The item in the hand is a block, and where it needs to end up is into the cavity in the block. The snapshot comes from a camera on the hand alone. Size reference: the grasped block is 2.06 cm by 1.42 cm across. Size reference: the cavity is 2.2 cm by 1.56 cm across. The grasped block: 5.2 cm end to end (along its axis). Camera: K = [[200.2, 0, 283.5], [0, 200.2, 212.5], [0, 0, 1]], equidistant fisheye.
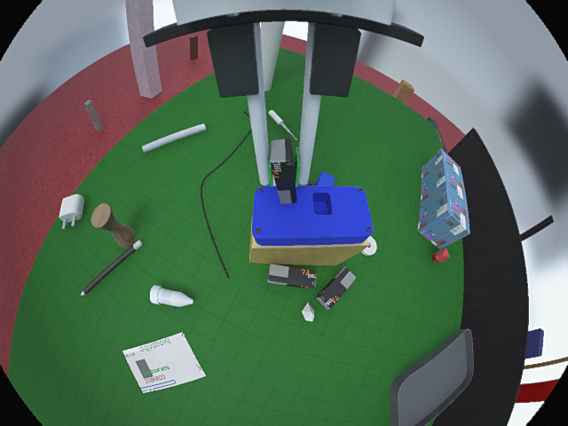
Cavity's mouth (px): (322, 203)
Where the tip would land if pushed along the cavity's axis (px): (288, 195)
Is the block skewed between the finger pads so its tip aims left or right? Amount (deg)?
Right, 6°
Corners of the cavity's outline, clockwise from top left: (312, 192), (329, 192), (332, 214), (314, 214)
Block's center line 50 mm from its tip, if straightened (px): (289, 151)
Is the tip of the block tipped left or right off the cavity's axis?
Right
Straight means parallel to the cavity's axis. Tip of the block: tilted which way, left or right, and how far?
6° to the right
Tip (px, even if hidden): (288, 193)
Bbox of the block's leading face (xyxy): [281, 184, 296, 203]
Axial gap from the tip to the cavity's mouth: 3.7 mm
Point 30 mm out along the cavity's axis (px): (329, 182)
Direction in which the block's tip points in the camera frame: [0.11, 0.45, 0.88]
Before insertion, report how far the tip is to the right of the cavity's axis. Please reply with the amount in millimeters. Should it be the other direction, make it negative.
-29.9
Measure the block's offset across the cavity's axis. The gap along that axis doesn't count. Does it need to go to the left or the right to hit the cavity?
right
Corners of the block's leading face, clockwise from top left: (281, 184), (295, 184), (296, 202), (281, 203)
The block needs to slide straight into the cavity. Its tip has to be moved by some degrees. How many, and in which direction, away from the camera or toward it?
2 degrees, toward the camera.
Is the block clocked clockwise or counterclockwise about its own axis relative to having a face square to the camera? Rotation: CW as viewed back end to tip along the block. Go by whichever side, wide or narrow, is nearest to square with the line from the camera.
Clockwise
